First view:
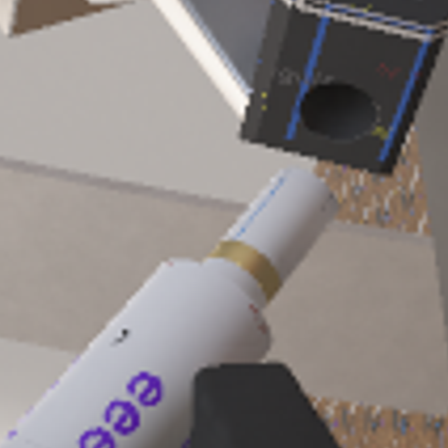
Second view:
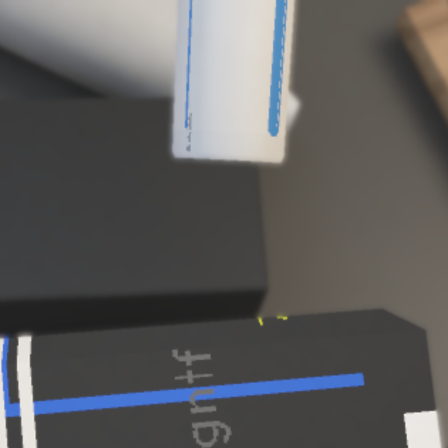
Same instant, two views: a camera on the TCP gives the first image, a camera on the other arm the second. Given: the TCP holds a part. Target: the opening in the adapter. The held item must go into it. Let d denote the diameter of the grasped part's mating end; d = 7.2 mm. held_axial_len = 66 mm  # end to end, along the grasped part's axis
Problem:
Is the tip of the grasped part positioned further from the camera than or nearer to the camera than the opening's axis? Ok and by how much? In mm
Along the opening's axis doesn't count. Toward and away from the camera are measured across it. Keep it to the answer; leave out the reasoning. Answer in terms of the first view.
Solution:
0 mm
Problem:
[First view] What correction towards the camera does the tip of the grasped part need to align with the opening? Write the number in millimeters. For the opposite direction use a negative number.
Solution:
0
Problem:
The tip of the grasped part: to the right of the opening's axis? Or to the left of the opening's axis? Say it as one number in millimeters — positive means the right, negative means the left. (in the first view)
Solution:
-2
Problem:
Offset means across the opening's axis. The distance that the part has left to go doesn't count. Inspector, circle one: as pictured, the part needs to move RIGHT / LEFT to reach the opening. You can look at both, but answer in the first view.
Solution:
Right
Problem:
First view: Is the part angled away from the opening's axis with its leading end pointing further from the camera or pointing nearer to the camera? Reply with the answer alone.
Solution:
nearer
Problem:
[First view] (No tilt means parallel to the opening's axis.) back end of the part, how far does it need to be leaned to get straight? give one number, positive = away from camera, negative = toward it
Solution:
-4°
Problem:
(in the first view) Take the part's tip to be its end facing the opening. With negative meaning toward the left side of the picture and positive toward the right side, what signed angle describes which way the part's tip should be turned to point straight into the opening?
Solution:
-23°
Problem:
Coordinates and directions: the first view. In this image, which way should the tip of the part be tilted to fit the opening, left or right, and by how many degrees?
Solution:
Left, 23 degrees
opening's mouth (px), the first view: [338, 112]
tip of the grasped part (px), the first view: [307, 194]
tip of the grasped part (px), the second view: [227, 160]
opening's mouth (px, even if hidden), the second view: [235, 343]
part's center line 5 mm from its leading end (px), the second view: [232, 77]
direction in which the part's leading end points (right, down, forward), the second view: [-0.05, 0.96, 0.27]
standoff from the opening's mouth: 12 mm
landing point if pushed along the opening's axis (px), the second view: [246, 338]
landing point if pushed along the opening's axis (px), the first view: [322, 112]
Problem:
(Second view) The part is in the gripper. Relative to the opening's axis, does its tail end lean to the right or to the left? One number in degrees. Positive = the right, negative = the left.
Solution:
9
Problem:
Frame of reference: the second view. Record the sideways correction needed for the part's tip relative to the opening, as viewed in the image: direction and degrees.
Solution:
Right, 9°
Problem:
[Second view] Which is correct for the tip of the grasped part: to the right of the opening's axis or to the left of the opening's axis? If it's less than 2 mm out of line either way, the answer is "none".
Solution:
none
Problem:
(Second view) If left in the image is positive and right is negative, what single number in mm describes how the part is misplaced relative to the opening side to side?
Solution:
-1 mm
